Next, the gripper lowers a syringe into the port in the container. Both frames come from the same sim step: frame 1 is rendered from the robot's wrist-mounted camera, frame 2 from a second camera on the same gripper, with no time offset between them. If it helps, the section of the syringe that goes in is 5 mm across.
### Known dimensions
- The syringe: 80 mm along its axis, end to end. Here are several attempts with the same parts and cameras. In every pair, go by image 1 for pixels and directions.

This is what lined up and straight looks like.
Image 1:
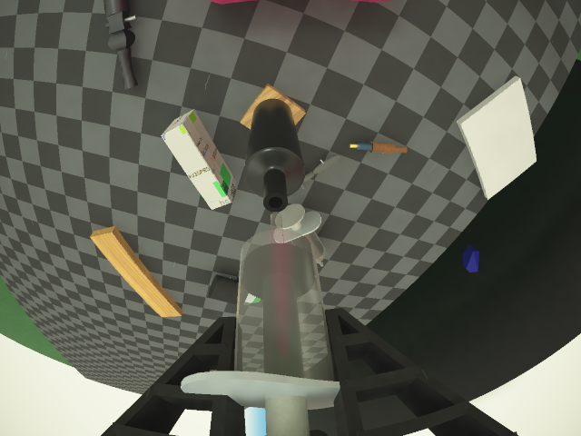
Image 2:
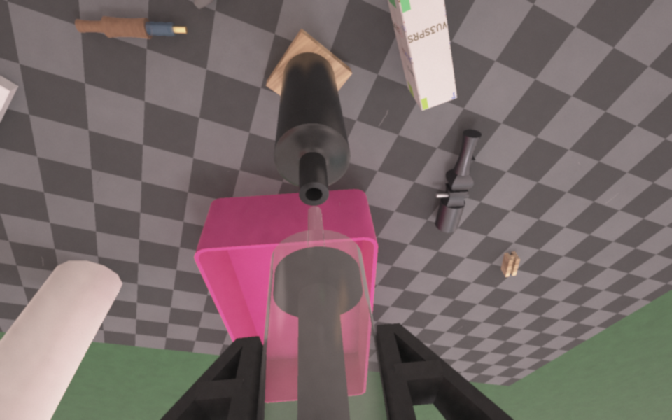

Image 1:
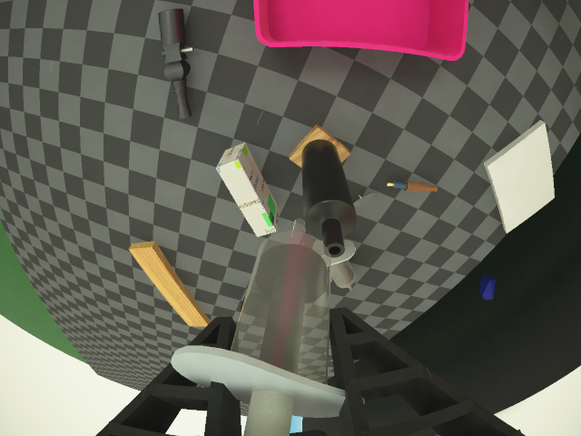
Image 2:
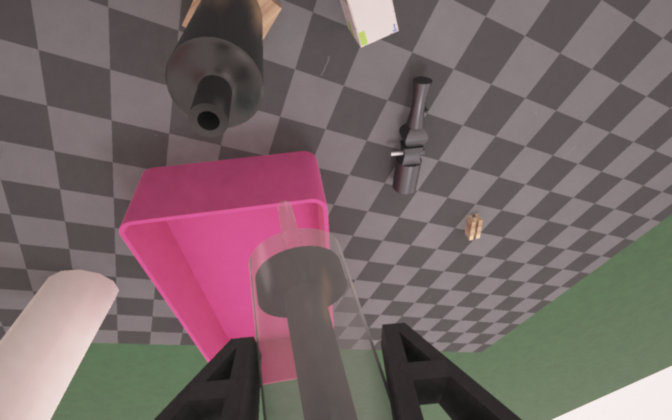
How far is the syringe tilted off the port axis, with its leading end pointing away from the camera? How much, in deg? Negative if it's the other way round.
3
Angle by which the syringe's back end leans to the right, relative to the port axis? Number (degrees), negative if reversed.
-5
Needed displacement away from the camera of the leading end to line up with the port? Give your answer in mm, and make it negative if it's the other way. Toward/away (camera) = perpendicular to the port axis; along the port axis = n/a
27
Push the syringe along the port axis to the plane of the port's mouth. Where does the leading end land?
x=299, y=208
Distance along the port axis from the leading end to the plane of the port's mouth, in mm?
9 mm

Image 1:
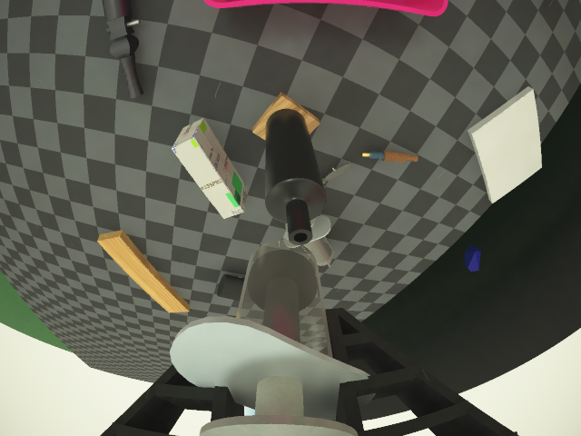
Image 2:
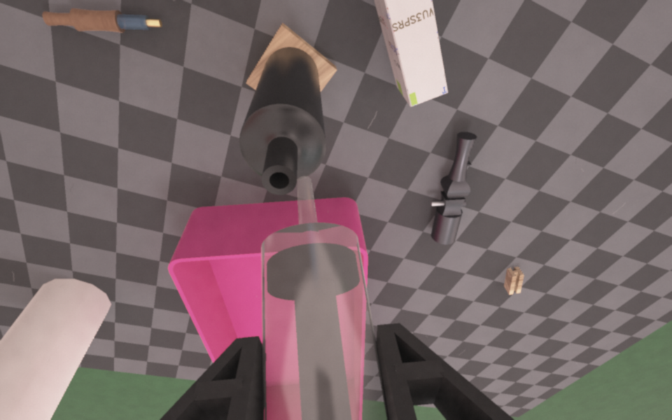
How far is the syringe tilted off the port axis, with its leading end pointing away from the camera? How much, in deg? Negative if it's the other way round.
22
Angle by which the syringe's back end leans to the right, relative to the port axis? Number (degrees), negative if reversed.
-2
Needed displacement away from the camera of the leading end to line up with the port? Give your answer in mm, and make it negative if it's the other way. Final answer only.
0
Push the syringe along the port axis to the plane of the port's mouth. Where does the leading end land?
x=283, y=239
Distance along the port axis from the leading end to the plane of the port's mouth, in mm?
2 mm

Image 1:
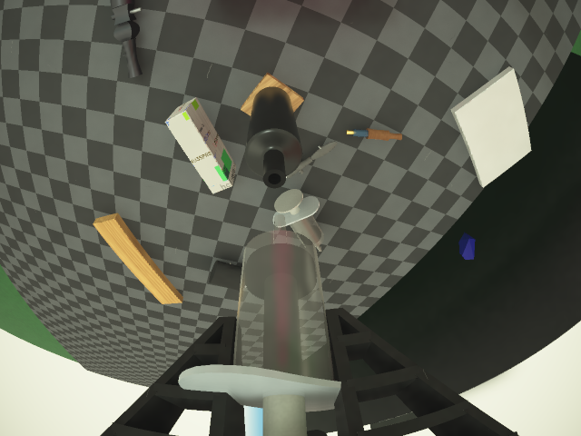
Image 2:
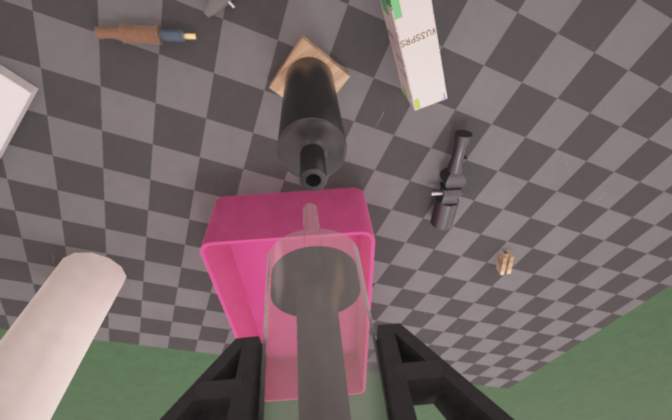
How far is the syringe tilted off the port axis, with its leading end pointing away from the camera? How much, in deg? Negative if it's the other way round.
3
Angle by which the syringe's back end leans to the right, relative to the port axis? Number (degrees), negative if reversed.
-2
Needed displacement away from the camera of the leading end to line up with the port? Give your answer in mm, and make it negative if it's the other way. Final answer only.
-4
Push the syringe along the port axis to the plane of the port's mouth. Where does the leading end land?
x=278, y=186
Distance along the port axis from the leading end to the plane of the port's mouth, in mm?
21 mm

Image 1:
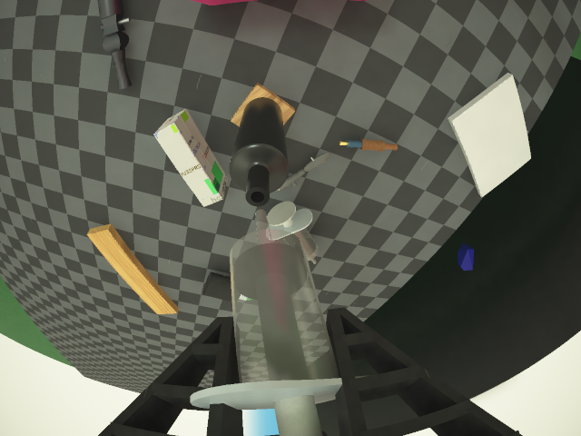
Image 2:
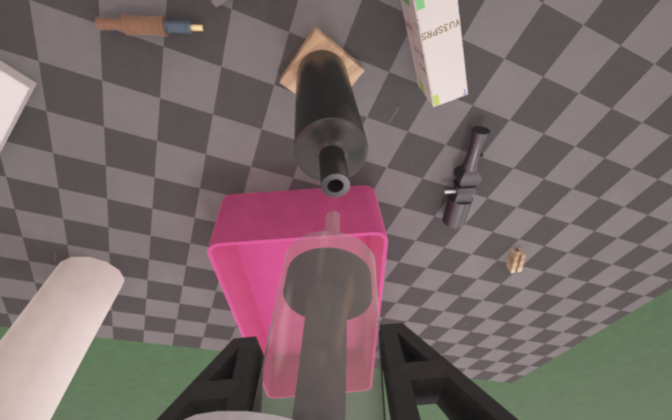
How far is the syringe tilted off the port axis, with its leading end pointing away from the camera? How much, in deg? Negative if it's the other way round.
-2
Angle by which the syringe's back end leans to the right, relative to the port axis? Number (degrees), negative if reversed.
7
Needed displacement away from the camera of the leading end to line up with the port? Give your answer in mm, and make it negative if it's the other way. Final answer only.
2
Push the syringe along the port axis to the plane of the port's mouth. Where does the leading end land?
x=261, y=193
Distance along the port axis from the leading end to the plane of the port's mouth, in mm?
13 mm

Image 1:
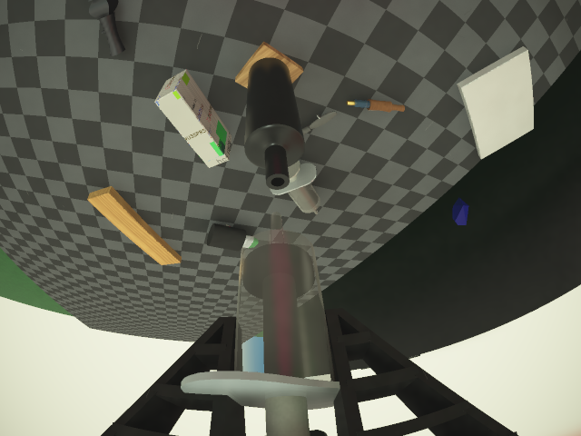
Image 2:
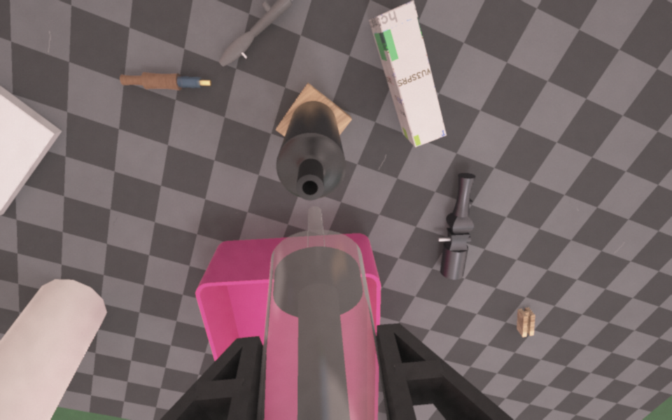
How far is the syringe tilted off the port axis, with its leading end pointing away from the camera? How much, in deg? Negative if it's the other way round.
15
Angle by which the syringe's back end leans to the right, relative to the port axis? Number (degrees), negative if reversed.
-1
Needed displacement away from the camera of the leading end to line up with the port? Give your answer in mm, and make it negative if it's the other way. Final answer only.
0
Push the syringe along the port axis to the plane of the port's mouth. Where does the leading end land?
x=273, y=181
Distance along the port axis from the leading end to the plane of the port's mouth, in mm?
17 mm
